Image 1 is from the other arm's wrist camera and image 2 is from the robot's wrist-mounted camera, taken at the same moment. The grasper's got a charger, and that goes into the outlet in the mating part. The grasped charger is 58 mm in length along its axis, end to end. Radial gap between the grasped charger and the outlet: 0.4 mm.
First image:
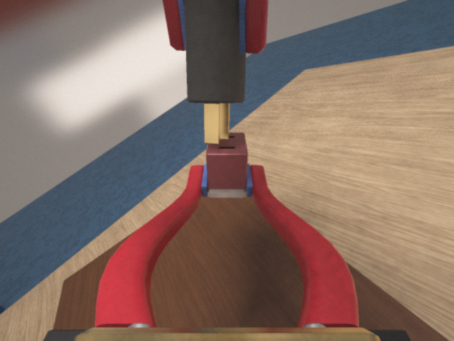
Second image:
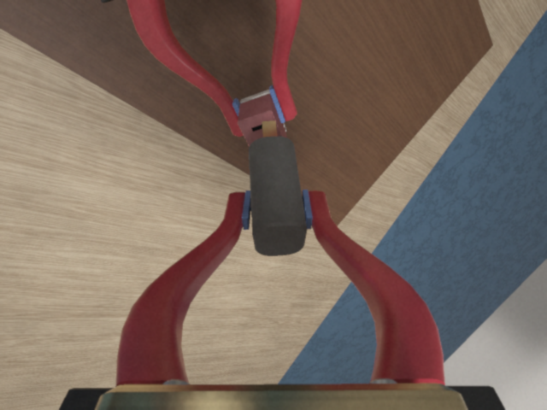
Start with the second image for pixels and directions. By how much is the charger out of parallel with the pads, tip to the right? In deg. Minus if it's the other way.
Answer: -4

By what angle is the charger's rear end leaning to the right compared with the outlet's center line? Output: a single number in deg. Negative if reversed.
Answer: 4

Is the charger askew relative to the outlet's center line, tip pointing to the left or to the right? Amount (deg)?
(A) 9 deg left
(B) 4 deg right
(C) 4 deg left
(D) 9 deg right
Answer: C

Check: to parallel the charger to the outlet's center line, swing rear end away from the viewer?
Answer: No

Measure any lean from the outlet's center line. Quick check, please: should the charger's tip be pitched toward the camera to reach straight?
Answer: No

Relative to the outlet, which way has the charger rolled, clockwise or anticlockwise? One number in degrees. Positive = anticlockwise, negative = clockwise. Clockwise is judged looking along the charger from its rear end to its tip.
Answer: -18

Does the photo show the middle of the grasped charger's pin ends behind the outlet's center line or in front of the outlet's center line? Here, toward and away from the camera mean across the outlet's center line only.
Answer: In front

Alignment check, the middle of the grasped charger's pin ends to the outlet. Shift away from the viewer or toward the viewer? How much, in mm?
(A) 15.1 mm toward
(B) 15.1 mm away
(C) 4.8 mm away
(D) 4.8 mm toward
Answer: C
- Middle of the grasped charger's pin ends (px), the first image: (217, 141)
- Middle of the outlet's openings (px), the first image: (226, 142)
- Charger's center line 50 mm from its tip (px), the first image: (217, 13)
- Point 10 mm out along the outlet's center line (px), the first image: (226, 121)
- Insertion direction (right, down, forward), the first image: [0.00, 0.87, 0.49]
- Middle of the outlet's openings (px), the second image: (263, 138)
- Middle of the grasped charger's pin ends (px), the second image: (269, 131)
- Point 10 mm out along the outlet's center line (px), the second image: (263, 150)
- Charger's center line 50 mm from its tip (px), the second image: (278, 223)
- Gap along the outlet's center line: 1.7 mm
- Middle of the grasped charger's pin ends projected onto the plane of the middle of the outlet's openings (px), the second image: (269, 129)
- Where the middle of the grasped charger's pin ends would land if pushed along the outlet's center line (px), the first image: (217, 145)
